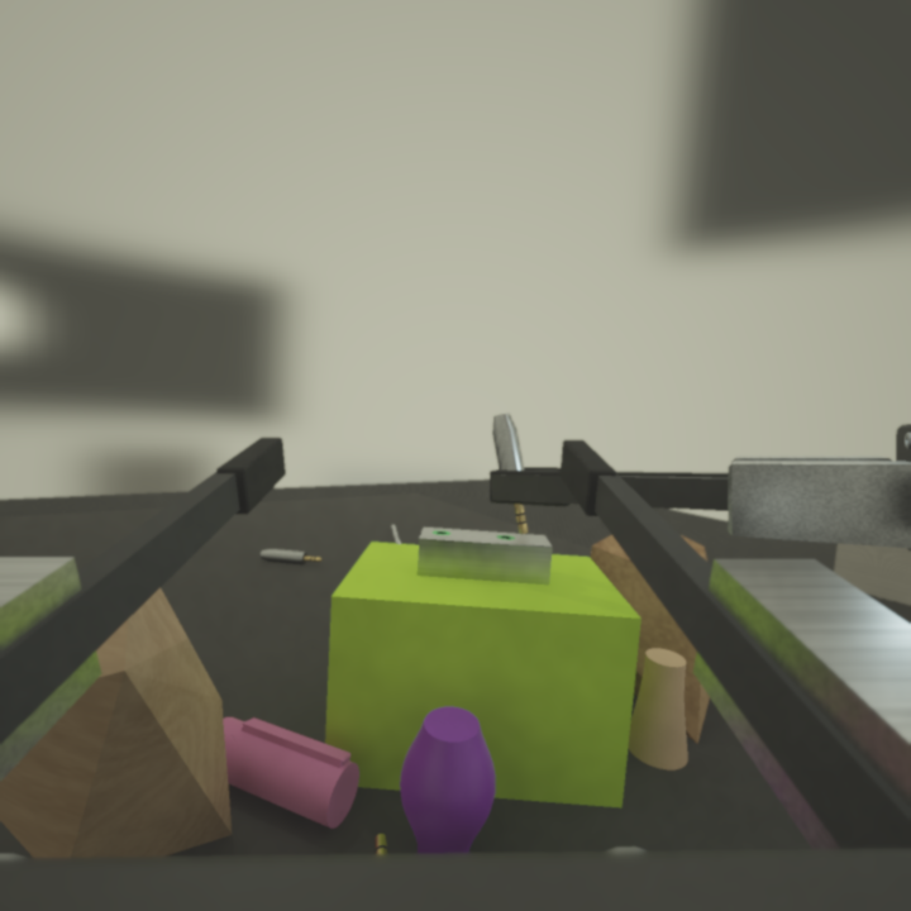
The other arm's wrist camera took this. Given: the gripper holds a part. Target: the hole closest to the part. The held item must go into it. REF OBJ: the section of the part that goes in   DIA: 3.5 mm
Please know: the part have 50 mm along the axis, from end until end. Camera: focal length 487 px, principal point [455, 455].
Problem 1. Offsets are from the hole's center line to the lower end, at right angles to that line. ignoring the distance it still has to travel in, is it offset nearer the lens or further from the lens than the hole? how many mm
further from the lens, 4 mm
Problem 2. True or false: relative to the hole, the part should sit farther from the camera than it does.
False
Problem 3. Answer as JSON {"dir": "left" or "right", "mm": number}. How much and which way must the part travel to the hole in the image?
{"dir": "left", "mm": 7}
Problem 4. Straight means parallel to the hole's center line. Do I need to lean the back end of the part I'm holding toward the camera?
Yes.
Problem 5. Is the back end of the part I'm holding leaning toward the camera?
No.
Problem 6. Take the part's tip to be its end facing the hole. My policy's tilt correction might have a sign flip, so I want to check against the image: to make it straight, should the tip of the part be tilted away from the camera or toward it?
The tip should be tilted away from the camera.
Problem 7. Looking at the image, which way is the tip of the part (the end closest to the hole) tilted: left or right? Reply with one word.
right
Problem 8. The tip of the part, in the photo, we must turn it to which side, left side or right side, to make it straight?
left
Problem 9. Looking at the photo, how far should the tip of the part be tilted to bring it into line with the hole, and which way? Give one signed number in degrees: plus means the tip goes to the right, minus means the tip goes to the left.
-15°
